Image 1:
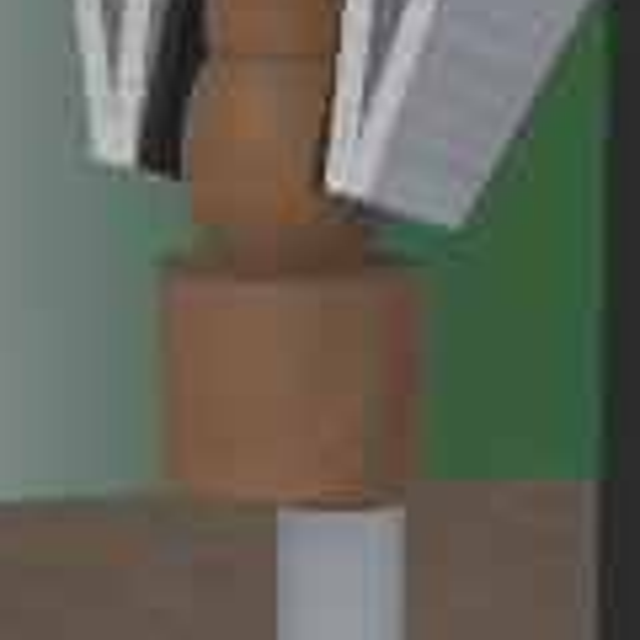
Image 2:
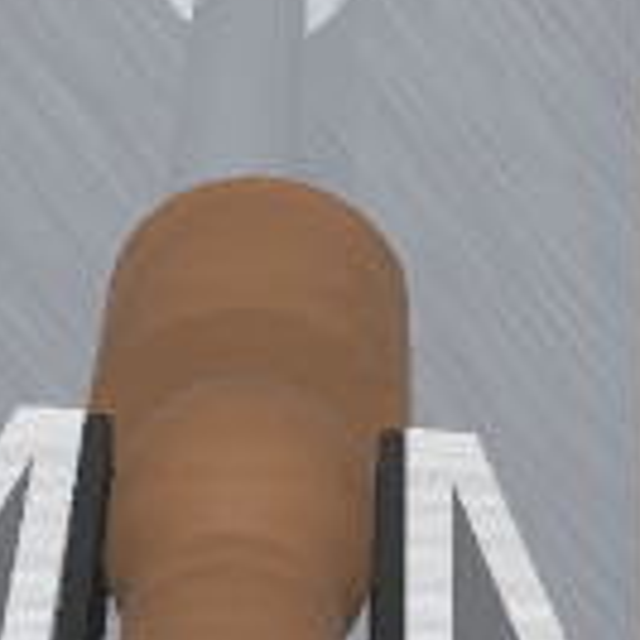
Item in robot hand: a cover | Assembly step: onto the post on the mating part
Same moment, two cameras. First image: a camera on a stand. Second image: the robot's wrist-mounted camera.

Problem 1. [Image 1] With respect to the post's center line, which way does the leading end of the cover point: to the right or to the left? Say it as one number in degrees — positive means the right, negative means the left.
0
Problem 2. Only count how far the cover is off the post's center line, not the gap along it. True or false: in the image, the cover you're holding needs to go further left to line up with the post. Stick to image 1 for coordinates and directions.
False
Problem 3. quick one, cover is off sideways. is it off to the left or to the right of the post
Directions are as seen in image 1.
to the left
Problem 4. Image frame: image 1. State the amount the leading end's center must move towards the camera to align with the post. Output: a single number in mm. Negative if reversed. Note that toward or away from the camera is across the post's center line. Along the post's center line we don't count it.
0
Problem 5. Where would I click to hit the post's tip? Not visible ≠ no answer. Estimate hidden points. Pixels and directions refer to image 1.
[339, 500]
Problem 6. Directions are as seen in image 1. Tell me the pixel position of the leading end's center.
[290, 479]
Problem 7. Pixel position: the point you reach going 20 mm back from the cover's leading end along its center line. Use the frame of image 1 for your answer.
[288, 194]
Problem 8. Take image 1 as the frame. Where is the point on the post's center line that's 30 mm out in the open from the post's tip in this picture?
[337, 70]
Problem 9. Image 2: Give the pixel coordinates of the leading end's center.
[258, 305]
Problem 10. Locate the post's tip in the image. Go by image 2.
[216, 322]
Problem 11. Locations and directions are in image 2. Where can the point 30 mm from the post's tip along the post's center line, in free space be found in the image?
[184, 633]
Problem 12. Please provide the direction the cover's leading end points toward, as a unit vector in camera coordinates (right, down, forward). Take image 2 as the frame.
[0.05, -0.44, 0.90]
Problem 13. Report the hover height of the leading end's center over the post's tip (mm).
2
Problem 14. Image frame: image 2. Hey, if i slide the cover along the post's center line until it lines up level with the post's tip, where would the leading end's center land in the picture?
[259, 292]
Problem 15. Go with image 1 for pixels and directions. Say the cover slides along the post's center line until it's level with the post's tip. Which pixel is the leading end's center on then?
[290, 500]
